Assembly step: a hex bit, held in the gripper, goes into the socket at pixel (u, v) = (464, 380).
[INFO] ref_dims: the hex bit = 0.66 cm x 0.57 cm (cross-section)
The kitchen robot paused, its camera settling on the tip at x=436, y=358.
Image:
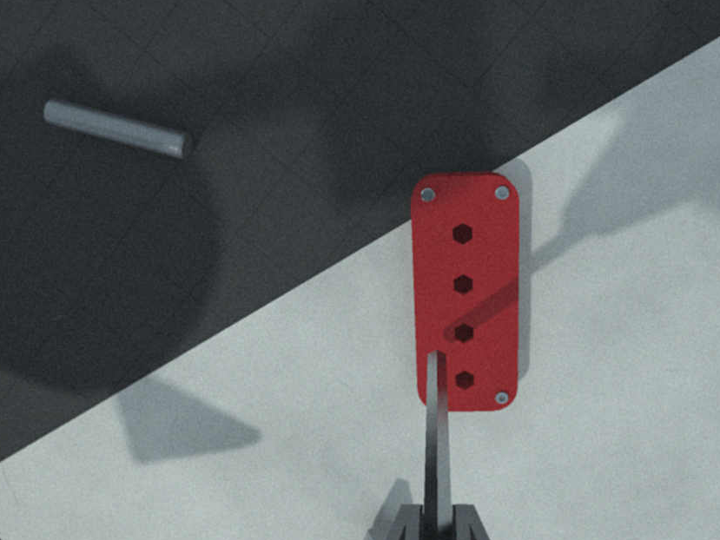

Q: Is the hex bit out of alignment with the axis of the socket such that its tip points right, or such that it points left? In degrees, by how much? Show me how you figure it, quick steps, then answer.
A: Tip at x=436, y=358
50 mm back along its center line: x=437, y=467
If it were straight, that would be at x=436, y=454
The difference has a component of 0.0 px right
At about 4.33 px/mm, that's 0.0 / 4.33 = 0.0 mm
Its tail end leans asin(0.0 / 50) = 0° that way
So: 0°
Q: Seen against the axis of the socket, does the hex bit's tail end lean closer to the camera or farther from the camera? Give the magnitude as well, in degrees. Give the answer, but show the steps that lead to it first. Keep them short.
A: Tip at x=436, y=358
50 mm back along its center line: x=437, y=467
If it were straight, that would be at x=436, y=454
The difference has a component of 13.7 px farther from the camera
At about 3.83 px/mm, that's 13.7 / 3.83 = 3.6 mm
Its tail end leans asin(3.6 / 50) = 4° that way, so its tip points closer to the camera
So: farther, 4°
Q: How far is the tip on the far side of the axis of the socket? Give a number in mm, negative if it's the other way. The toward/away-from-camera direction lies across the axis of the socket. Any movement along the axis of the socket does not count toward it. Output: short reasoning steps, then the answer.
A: Tip at x=436, y=358, socket at x=464, y=380
Gap along the axis ≈ 9.1 mm
Pushed straight in, it lands at x=436, y=346
Its miss has a component of 35.3 px closer to the camera
Scale that way ≈ 2.76 px/mm
Offset = 35.3 / 2.76 = 12.8 mm
So: -12.8
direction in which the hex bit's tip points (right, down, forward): [0.01, -0.29, 0.96]
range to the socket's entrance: 19.7 cm
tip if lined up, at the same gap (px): x=466, y=393
